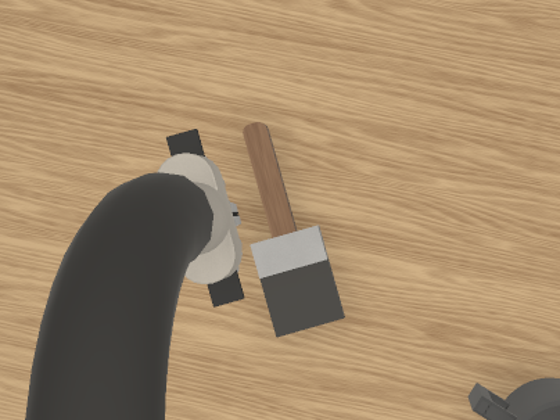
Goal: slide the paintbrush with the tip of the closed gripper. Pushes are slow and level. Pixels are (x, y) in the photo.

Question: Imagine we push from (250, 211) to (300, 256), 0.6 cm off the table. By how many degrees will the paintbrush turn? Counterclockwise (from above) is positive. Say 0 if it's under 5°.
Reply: 0
